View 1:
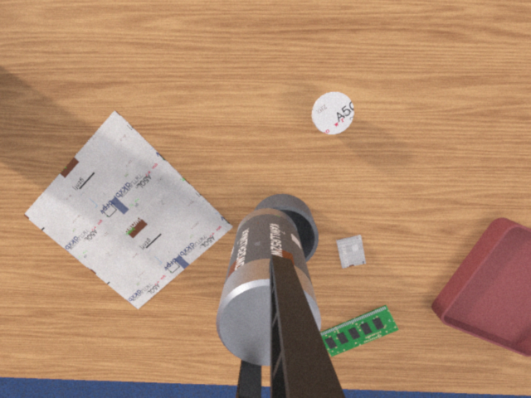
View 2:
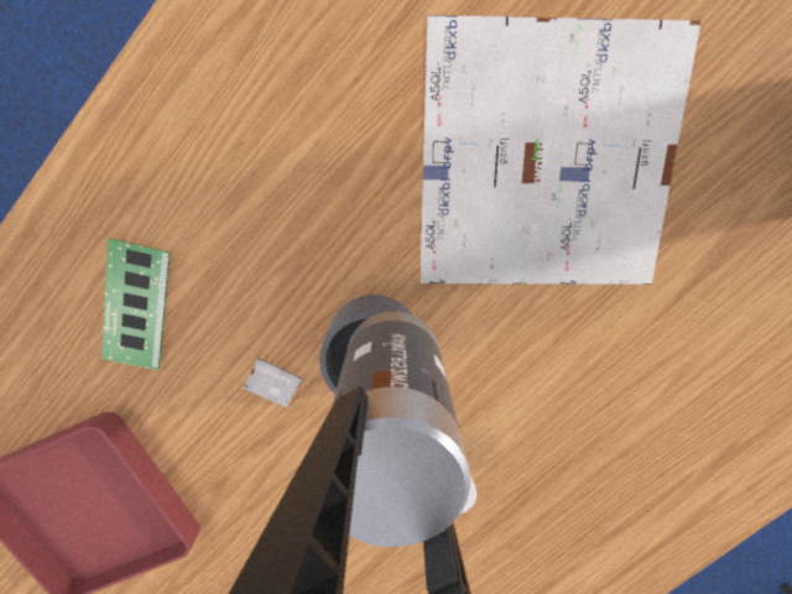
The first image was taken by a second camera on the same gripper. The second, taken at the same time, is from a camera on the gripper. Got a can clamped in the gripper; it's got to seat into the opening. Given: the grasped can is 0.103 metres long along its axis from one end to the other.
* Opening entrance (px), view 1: (283, 239)
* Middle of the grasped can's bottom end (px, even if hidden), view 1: (267, 236)
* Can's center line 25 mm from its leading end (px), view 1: (267, 250)
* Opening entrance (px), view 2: (372, 362)
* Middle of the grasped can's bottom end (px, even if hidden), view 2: (393, 353)
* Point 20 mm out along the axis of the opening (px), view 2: (370, 378)
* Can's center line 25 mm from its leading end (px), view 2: (393, 374)
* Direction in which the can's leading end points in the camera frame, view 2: [0.00, -0.29, 0.96]
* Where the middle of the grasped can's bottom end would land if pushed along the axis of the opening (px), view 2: (393, 350)
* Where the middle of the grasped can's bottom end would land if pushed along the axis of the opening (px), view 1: (267, 234)

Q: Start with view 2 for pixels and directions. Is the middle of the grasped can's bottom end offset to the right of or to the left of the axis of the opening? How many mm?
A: 12.1 mm right

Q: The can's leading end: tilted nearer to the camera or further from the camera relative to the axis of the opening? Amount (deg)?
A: 1° nearer

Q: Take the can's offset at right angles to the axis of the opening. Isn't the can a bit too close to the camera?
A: Yes

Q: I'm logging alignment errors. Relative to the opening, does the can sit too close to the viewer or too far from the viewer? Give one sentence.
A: It sits too close to the viewer.

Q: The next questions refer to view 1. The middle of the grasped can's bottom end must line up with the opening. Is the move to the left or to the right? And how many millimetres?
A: 13.4 mm right

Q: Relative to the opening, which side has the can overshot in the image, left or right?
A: Left

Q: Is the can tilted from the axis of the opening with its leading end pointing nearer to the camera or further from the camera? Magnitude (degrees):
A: 0°
